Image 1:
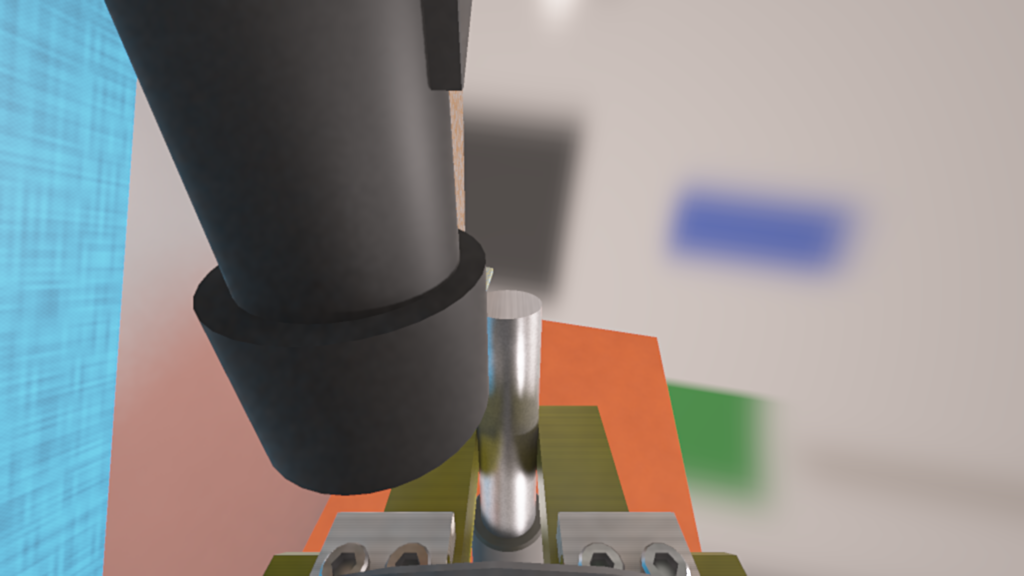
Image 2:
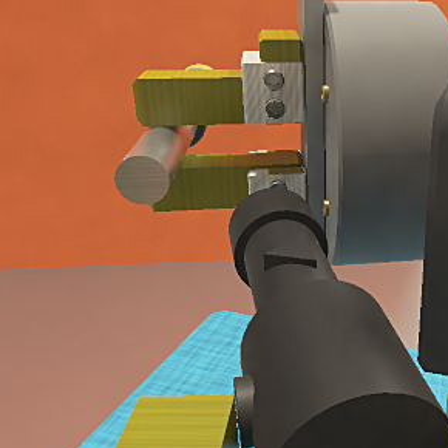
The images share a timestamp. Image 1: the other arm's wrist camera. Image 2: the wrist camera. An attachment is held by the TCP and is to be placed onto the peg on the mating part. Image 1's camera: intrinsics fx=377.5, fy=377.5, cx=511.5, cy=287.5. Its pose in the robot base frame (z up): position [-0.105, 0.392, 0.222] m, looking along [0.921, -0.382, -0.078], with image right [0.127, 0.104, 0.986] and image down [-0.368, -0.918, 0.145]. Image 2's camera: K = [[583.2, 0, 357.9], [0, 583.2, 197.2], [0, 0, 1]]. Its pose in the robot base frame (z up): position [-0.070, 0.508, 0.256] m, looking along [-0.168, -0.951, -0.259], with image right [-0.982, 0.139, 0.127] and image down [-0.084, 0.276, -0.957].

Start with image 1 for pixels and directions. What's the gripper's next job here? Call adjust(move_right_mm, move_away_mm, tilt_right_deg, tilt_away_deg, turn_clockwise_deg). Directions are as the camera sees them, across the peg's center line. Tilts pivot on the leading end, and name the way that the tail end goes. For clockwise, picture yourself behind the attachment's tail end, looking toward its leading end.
adjust(16.9, 29.1, 1, 9, 0)
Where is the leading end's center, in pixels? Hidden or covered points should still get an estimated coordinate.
[384, 394]
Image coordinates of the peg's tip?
[507, 303]
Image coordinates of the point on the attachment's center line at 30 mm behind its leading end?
[309, 60]
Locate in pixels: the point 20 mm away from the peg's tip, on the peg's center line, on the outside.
[506, 193]
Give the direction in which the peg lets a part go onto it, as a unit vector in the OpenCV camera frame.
[0.00, 0.93, 0.37]
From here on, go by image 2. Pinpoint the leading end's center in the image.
[272, 227]
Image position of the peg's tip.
[142, 180]
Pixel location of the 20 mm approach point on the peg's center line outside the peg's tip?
[122, 213]
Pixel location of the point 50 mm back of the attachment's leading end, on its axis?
[313, 339]
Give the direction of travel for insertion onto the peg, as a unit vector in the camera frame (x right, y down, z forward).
[-0.13, -0.38, 0.92]
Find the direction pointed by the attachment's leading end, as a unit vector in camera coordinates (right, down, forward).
[-0.28, -0.35, 0.89]
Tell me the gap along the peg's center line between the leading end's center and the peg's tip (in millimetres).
3.5 mm
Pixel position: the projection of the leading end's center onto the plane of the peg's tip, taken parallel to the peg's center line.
[272, 221]
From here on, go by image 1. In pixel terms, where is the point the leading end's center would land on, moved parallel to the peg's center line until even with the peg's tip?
[388, 421]
